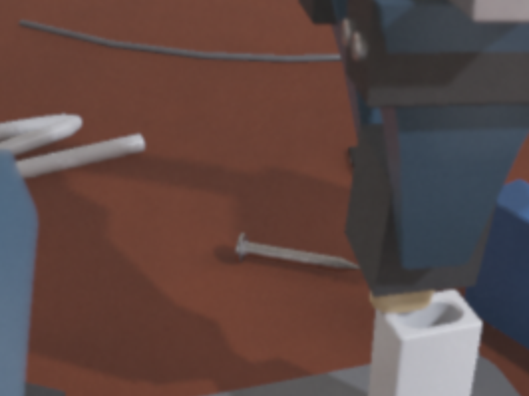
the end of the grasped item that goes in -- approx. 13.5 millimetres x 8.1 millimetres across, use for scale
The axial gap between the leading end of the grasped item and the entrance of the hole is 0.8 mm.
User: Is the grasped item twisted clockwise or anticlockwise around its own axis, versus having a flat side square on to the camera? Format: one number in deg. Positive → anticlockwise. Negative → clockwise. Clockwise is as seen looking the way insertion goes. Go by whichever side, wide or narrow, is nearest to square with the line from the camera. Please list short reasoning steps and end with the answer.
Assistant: Across its leading end, its midline runs from (371, 303) to (428, 296)
Square to the camera, that would run from (370, 293) to (430, 305)
So it's rolled about 26° anticlockwise
=> 26
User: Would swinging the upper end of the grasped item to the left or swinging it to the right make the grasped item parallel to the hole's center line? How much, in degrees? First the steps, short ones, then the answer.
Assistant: Leading end at (400, 299)
10 mm back along its center line: (407, 263)
If it were straight, that would be at (404, 258)
The difference has a component of 3.5 px to the right
At about 4.94 px/mm, that's 3.5 / 4.94 = 0.7 mm
Its upper end leans asin(0.7 / 10) = 4° that way, so its leading end points to the left
=> Left, 4°
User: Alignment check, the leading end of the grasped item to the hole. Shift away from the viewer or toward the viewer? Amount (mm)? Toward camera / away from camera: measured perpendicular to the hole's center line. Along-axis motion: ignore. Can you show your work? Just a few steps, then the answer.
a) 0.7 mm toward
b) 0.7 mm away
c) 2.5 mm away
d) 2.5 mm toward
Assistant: Leading end at (400, 299), hole at (429, 312)
Gap along the axis ≈ 0.8 mm
Pushed straight in, it lands at (400, 302)
Its miss has a component of 6.8 px away from the viewer
Scale that way ≈ 2.72 px/mm
Offset = 6.8 / 2.72 = 2.5 mm
=> d
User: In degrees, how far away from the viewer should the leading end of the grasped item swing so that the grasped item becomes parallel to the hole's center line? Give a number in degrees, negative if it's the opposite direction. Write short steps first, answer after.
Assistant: If it were straight, the grasped item would be seen about 56° from end-on
It's seen about 48° from end-on
Its upper end leans 56 - 48 = 8° toward the viewer, so its leading end points away from the viewer
=> -8
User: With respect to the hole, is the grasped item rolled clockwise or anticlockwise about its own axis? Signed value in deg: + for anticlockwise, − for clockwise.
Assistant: -4
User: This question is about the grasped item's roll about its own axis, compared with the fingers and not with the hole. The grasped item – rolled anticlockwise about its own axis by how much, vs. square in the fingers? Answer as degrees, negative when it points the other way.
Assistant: 6
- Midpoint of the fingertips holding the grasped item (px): (415, 234)
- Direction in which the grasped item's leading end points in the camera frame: [-0.10, 0.72, 0.69]
